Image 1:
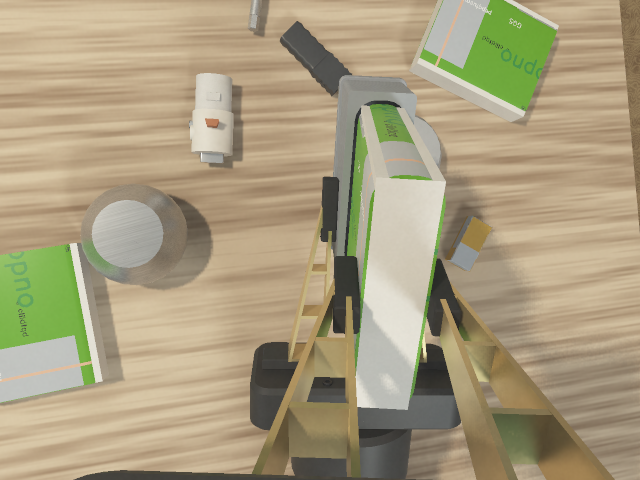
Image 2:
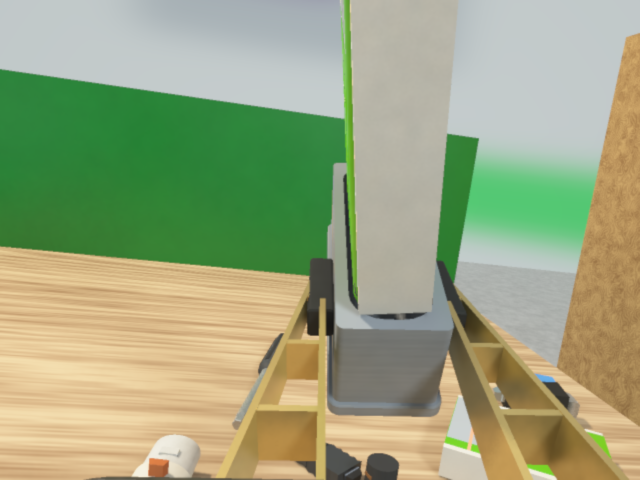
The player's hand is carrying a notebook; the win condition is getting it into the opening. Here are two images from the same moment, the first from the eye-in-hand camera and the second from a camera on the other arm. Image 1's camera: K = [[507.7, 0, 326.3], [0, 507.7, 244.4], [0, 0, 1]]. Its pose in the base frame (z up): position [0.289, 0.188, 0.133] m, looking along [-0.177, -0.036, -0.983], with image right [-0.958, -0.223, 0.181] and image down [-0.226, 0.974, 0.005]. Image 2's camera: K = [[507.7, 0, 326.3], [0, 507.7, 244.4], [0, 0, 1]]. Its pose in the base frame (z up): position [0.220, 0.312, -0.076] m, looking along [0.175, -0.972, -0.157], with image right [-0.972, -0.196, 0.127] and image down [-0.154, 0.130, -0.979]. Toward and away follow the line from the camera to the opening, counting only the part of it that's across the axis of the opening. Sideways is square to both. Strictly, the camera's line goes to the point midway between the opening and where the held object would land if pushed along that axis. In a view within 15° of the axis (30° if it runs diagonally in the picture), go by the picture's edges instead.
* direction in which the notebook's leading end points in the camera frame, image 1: [0.02, -0.44, 0.90]
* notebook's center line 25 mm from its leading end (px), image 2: (382, 152)
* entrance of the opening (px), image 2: (380, 227)
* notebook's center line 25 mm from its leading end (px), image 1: (377, 214)
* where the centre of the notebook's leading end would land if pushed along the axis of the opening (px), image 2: (381, 228)
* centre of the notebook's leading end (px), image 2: (381, 225)
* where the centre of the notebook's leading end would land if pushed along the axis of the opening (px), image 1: (373, 192)
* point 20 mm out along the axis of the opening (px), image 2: (386, 171)
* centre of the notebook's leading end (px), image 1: (374, 192)
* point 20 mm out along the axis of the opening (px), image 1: (379, 208)
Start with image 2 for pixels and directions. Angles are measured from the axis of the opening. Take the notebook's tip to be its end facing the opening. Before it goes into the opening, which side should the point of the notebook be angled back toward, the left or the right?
It should be angled back toward the left.
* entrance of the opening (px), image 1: (373, 191)
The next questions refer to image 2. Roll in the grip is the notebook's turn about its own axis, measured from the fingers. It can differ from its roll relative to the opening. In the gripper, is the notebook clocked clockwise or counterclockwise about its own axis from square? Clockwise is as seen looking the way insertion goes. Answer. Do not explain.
clockwise
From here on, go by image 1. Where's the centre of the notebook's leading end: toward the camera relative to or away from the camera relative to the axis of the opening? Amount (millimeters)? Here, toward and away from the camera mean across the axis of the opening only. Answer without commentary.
away, 0.3 mm
